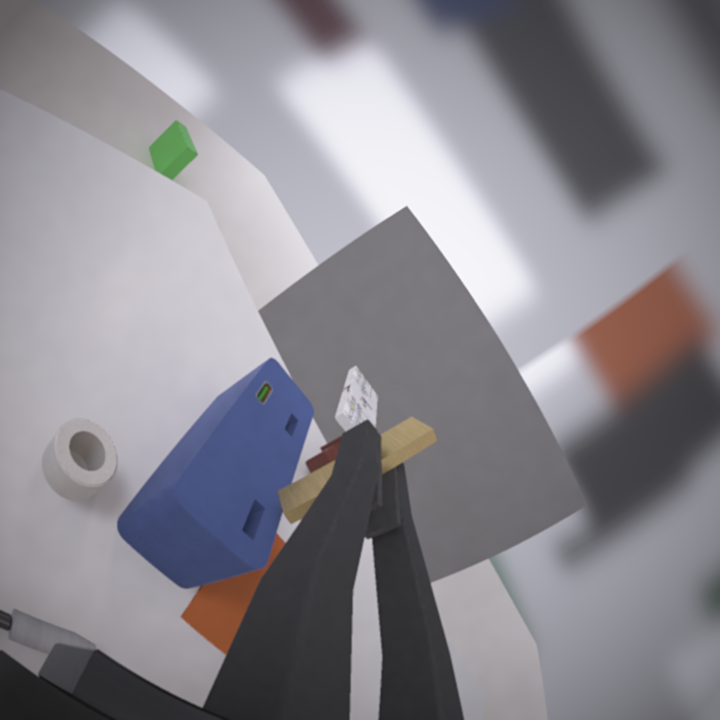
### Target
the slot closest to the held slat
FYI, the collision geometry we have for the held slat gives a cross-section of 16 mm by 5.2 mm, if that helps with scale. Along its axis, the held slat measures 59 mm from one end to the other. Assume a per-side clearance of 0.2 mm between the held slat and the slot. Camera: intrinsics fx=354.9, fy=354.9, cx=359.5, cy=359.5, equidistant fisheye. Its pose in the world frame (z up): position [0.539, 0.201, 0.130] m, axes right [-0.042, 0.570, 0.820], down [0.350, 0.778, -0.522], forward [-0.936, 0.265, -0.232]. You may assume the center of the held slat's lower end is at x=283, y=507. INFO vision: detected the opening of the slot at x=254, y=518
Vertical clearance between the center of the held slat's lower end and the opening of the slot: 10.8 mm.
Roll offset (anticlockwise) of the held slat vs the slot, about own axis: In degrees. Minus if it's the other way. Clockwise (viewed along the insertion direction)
0.0
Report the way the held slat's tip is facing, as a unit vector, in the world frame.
[0.43, -0.22, -0.88]
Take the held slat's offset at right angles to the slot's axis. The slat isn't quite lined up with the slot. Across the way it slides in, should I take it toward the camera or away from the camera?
toward
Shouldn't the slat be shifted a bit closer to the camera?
Yes
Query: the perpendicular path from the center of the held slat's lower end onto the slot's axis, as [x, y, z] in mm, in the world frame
[3.6, -2.8, 0.0]
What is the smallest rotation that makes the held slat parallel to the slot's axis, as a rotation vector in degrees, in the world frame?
[13, 26, 0]
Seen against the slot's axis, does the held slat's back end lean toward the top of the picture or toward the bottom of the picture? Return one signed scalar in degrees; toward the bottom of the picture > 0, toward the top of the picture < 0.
-2.5
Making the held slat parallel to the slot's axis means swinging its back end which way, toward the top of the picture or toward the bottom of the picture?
Down
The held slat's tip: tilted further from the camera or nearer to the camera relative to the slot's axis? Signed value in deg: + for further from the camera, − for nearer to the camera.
-28.5
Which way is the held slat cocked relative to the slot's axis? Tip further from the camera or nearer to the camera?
Nearer
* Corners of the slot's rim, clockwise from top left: x=254, y=498, x=265, y=508, x=253, y=540, x=241, y=530
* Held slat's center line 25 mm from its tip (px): x=345, y=473
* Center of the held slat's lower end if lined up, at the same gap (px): x=275, y=509
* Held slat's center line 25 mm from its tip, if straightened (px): x=340, y=479
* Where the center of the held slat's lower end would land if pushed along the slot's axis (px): x=262, y=516
